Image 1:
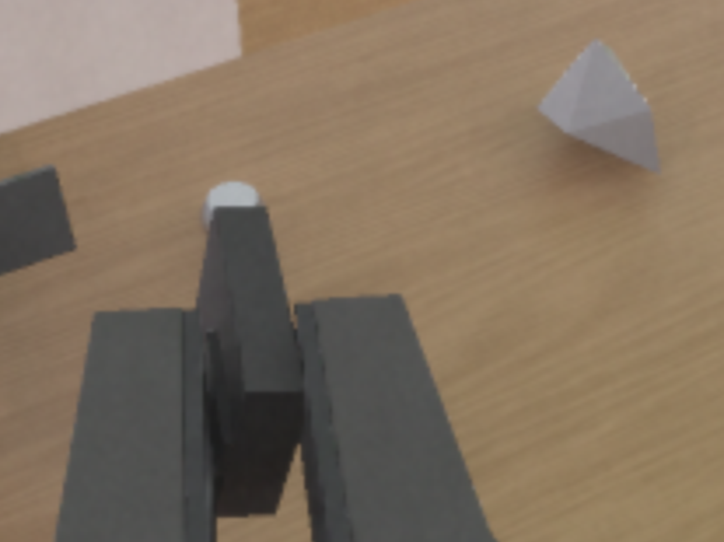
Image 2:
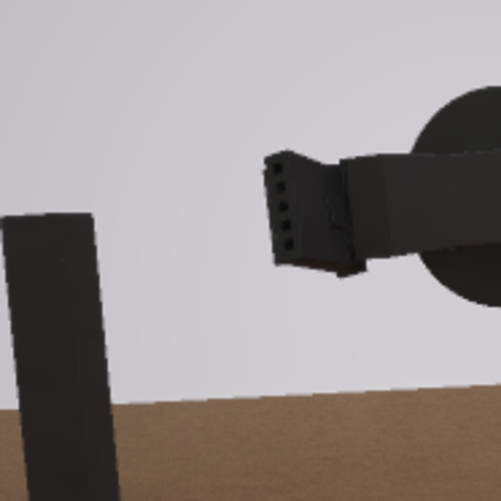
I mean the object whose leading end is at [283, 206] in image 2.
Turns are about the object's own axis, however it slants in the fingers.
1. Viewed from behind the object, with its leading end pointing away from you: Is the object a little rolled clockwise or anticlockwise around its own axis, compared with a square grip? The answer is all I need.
Clockwise
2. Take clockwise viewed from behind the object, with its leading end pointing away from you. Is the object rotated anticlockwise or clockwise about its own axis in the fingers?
Clockwise
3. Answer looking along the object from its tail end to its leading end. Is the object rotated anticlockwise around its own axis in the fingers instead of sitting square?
No
